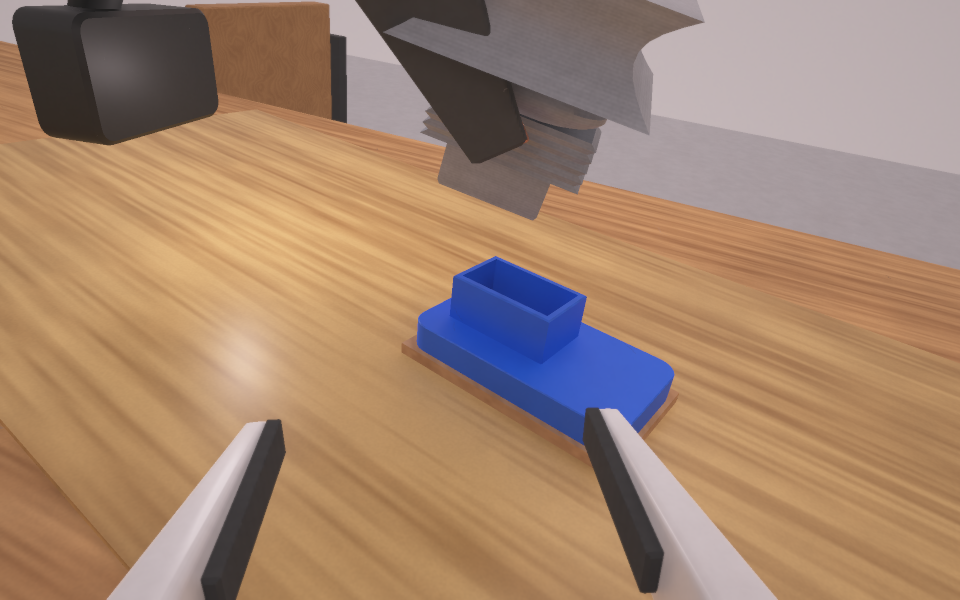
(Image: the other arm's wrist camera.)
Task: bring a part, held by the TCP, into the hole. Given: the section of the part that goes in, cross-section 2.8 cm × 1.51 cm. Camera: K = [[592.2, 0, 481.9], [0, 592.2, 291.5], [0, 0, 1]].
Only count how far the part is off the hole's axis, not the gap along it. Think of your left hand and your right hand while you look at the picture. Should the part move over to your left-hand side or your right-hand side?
It should move over to the right-hand side.
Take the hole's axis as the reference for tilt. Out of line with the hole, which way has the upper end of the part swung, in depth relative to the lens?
Toward the lens
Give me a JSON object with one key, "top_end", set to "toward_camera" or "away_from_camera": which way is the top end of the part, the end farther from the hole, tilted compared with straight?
{"top_end": "toward_camera"}
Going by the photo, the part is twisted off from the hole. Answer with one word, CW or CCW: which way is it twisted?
CCW
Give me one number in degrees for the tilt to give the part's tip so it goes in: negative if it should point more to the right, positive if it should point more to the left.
-11°
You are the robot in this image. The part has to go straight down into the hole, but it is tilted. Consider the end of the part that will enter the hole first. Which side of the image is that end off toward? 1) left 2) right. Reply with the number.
1
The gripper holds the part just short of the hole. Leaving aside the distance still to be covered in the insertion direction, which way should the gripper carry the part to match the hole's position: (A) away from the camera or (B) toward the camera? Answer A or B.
B
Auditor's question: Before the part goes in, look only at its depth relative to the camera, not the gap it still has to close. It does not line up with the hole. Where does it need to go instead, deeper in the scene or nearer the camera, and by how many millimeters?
Nearer the camera, 6.5 mm
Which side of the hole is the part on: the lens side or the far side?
the far side
